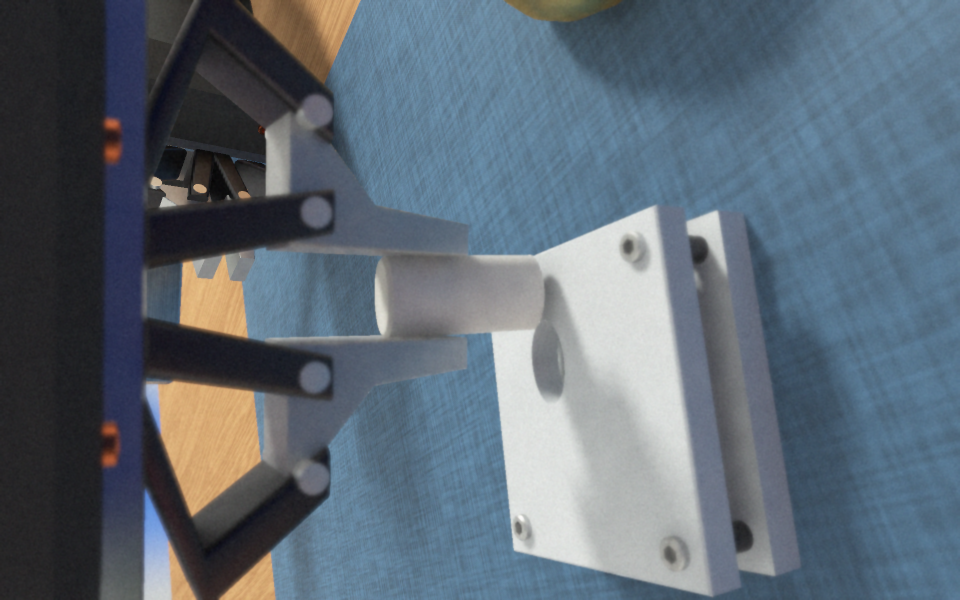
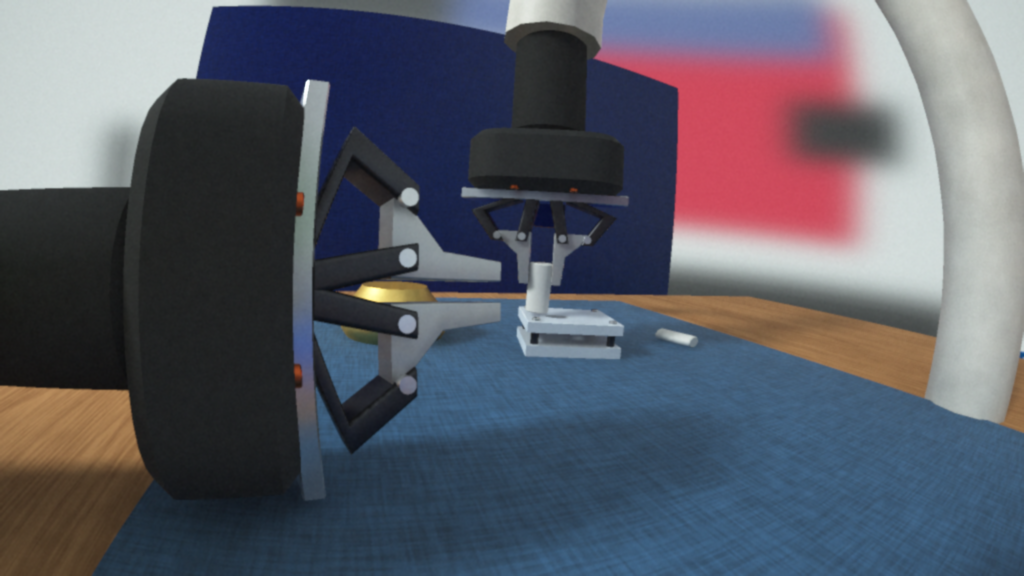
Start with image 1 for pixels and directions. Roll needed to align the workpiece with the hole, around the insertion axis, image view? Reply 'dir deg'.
ccw 11

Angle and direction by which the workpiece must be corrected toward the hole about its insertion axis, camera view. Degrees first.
11° counterclockwise

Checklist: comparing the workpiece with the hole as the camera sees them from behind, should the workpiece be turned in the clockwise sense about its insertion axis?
No

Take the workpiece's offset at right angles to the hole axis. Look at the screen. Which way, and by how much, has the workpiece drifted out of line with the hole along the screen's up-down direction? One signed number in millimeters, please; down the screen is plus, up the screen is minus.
-14 mm

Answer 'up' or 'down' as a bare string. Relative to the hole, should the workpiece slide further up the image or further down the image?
down

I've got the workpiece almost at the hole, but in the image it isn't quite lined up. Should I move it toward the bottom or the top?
bottom

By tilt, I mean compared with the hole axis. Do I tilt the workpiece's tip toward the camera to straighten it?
No.

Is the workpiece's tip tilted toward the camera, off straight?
Yes.

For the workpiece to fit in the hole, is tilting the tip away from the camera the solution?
Yes
